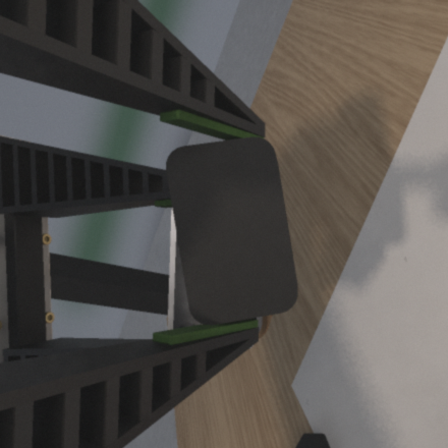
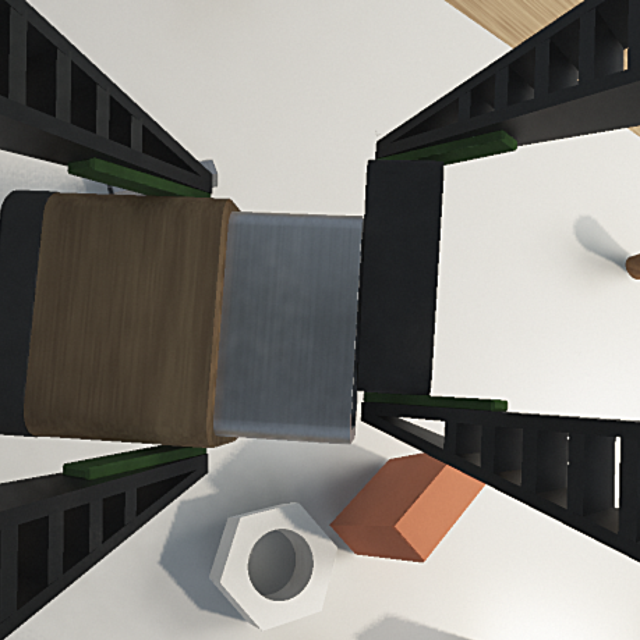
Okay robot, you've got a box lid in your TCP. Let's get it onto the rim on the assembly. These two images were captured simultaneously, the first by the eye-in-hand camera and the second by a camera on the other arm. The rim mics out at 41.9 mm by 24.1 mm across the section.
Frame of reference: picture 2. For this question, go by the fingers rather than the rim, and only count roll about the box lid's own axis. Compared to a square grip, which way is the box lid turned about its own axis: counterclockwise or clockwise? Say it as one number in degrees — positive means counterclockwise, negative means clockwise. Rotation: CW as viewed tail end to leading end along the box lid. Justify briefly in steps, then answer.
Across its leading end, its midline runs from (359, 383) to (369, 166)
Square in the fingers, that would run from (358, 385) to (370, 171)
So it's rolled about 11° counterclockwise
Final answer: 11

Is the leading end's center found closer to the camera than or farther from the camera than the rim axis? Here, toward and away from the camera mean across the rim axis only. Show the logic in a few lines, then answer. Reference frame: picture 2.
Leading end at (364, 276), rim at (358, 333)
Gap along the axis ≈ 0.2 mm
Pushed straight on, it lands at (363, 276)
Its miss has a component of 1.8 px farther from the camera
Scale that way ≈ 0.22 px/mm
Offset = 1.8 / 0.22 = 8.2 mm
Final answer: farther

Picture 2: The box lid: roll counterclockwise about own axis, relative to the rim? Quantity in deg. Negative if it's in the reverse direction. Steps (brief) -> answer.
Across its leading end, its midline runs from (359, 383) to (369, 166)
Matched to the rim, that would run from (358, 385) to (370, 171)
So it's rolled about 11° counterclockwise
Final answer: 11

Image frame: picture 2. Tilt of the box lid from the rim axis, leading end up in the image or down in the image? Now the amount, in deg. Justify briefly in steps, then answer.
Leading end at (364, 276)
10 mm back along its center line: (413, 279)
If it were straight, that would be at (413, 279)
The difference has a component of 0.0 px up in the image
At about 4.86 px/mm, that's 0.0 / 4.86 = 0.0 mm
Its tail end leans asin(0.0 / 10) = 0° that way
Final answer: 0°

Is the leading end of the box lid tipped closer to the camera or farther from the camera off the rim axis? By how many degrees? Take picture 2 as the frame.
0°
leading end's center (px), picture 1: (239, 231)
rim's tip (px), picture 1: (214, 275)
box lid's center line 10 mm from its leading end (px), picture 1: (235, 231)
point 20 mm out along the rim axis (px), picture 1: (199, 281)
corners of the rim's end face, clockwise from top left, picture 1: (171, 198), (260, 202), (255, 351), (166, 350)
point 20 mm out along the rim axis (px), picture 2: (462, 338)
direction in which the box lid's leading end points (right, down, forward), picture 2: [-0.99, -0.05, 0.09]
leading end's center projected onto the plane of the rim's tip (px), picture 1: (240, 231)
